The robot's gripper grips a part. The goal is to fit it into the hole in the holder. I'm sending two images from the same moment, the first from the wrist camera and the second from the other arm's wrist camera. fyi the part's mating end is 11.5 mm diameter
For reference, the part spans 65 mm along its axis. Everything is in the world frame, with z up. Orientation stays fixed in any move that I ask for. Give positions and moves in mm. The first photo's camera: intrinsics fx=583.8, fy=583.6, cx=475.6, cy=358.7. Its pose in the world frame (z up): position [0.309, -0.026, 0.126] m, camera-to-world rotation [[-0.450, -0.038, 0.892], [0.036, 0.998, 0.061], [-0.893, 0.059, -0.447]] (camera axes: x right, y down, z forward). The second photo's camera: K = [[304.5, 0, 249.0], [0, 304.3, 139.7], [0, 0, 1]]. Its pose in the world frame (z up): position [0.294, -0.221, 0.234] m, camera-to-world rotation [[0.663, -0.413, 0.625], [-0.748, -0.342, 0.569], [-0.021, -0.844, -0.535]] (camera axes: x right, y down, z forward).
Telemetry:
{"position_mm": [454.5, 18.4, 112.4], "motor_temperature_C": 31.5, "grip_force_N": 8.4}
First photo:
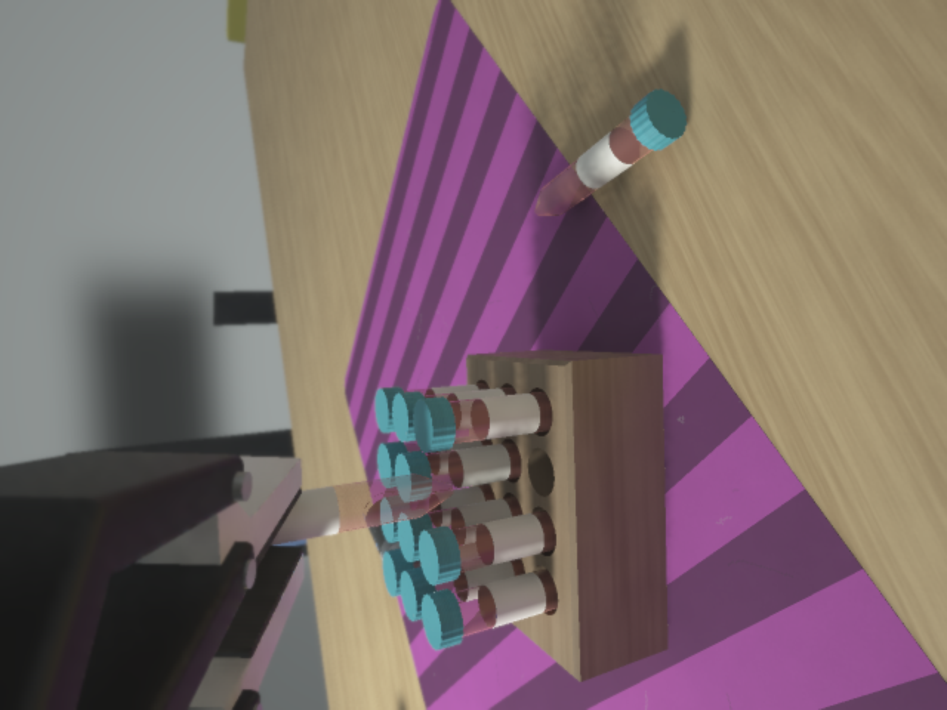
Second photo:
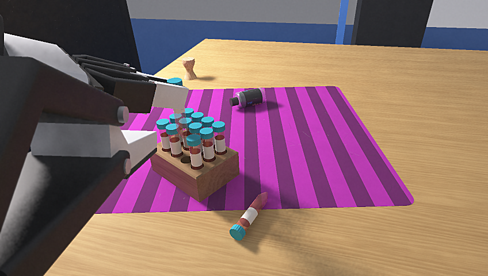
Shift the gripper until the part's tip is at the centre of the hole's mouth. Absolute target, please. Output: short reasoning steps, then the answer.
Now at [454.5, 18.4, 112.4]
Move by [-0.8, -0.8, -28.4]
x: 454.5 - 0.8 = 453.7
y: 18.4 - 0.8 = 17.6
z: 112.4 - 28.4 = 84.0
Answer: [453.7, 17.6, 84.0]
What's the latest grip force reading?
8.4 N
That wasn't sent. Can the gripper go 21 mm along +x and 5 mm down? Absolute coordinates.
[475.5, 18.4, 107.4]
